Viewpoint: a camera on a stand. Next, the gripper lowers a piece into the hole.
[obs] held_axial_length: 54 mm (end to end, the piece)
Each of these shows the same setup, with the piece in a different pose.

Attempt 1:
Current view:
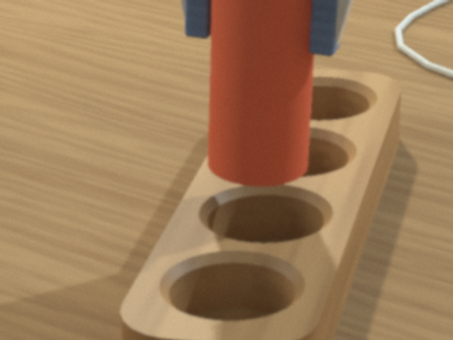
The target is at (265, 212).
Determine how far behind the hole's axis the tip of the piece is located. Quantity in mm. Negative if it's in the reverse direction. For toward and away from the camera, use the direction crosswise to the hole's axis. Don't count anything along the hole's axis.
3.5
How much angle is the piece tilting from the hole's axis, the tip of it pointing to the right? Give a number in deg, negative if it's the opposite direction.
-3
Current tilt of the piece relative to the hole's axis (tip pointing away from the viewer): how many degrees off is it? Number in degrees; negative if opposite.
1
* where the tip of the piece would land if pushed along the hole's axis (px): (257, 205)

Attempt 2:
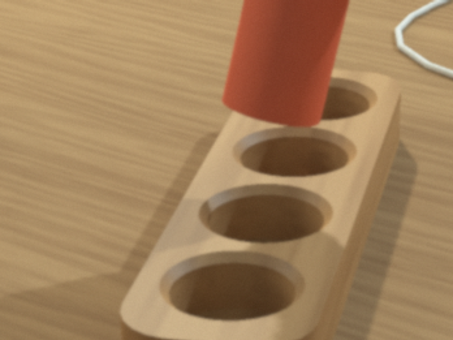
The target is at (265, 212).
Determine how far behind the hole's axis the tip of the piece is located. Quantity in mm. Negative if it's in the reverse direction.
6.9
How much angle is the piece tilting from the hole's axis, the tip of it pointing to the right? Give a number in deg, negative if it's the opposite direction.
-13
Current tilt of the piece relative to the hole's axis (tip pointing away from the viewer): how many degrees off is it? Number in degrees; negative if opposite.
-9
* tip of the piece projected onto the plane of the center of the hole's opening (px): (271, 199)

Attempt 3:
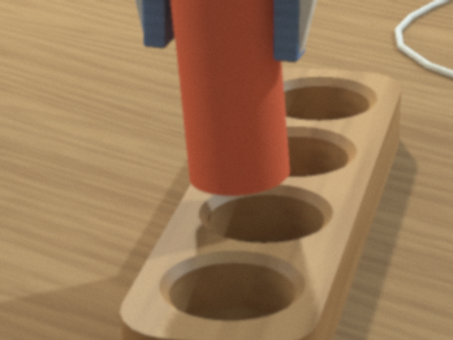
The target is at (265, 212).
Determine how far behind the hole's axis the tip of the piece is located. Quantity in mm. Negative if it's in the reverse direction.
0.3
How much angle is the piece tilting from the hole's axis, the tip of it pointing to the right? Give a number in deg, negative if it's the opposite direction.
4
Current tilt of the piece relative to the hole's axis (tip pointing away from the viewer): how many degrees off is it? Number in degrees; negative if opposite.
-1
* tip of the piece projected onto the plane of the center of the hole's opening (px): (240, 212)

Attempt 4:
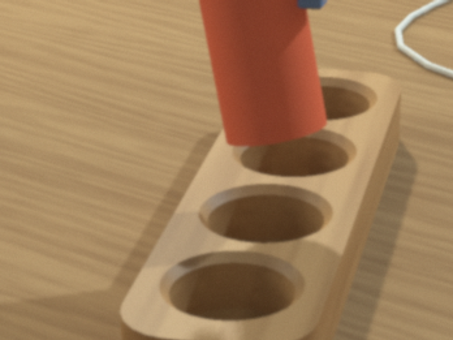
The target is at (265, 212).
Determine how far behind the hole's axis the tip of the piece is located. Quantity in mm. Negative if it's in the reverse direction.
-0.9
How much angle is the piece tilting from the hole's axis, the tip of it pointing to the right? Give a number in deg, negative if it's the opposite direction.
10
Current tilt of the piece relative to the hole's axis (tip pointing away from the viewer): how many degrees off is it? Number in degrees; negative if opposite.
-12
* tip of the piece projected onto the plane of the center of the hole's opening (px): (276, 214)

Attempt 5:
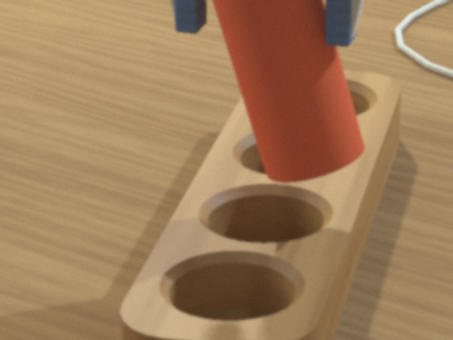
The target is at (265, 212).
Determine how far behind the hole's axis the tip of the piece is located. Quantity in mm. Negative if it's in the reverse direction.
-2.5
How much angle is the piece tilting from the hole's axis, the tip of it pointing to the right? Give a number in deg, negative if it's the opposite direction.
16
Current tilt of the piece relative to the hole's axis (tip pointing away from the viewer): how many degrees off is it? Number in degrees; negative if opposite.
-5
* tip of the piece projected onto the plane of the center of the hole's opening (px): (314, 217)

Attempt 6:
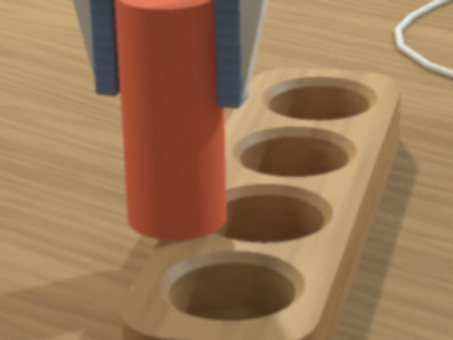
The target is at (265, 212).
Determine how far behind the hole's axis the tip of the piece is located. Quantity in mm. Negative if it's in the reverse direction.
-1.9
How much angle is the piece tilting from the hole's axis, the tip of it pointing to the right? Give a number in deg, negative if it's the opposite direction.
0
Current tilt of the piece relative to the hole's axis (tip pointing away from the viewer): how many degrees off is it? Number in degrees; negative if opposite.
0
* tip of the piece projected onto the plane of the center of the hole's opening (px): (177, 218)

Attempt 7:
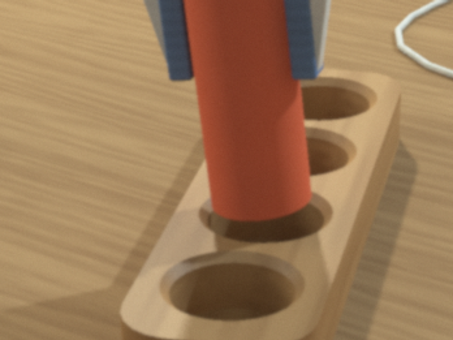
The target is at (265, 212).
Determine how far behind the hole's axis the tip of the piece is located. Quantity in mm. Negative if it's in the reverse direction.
-2.7
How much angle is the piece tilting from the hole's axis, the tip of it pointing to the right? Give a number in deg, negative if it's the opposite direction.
6
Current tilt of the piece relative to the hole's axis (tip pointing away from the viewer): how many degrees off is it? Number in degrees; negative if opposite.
-2
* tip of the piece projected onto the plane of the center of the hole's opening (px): (261, 217)

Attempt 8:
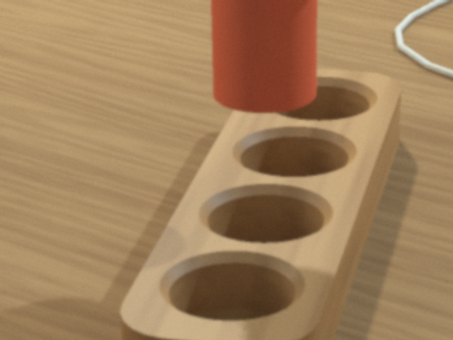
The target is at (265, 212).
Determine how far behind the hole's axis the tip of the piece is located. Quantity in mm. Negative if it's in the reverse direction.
0.0
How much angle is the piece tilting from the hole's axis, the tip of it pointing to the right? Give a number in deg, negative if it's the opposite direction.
0
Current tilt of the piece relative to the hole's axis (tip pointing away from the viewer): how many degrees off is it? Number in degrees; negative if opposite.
0
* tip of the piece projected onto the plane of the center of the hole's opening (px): (265, 212)
